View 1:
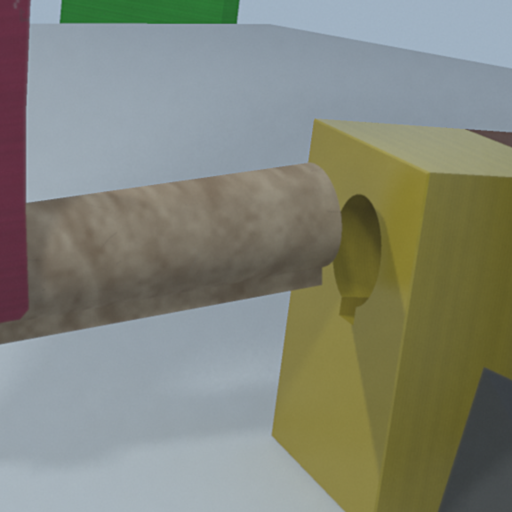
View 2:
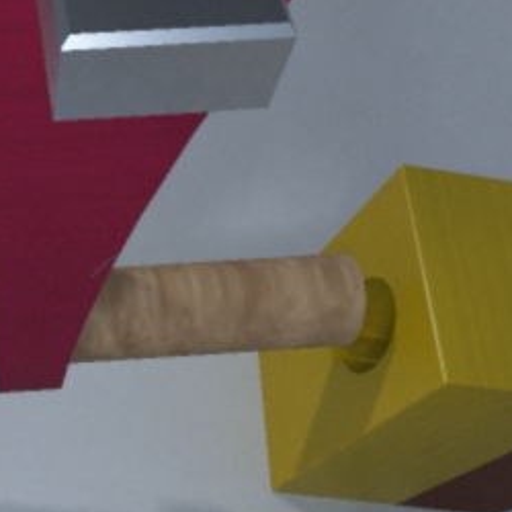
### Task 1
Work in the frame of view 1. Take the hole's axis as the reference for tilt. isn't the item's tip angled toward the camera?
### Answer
no
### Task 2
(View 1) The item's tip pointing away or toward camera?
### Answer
away
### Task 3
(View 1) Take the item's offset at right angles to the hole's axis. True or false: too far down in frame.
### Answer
False
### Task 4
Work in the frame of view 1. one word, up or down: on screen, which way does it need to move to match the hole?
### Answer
down
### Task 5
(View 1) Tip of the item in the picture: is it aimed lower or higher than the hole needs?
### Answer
higher
